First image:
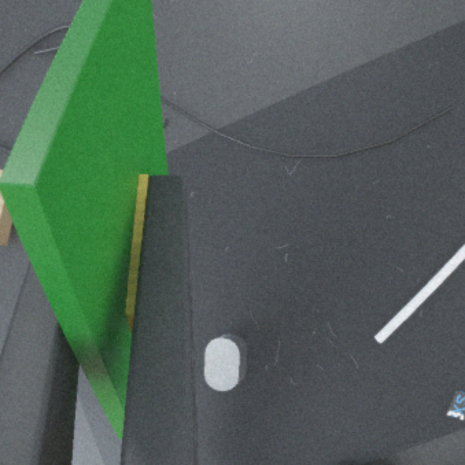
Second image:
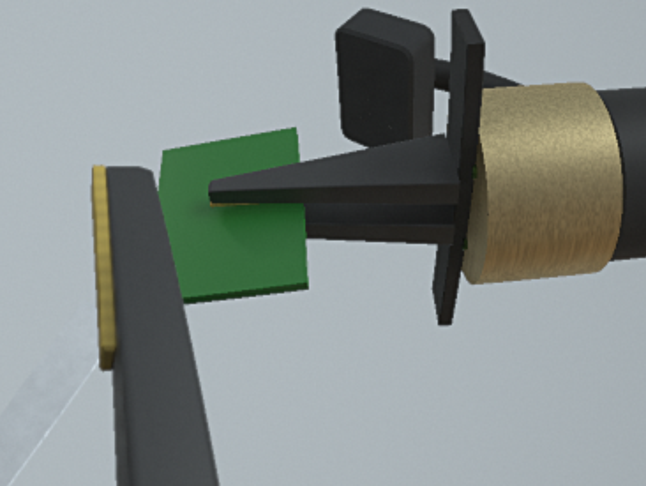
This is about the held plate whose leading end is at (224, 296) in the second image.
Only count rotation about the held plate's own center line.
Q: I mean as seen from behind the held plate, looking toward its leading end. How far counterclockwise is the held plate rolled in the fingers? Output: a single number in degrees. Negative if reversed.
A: -6
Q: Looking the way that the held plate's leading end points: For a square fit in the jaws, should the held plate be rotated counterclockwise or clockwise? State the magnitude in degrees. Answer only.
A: 6° counterclockwise
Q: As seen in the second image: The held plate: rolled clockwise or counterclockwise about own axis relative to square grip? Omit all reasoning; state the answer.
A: Counterclockwise
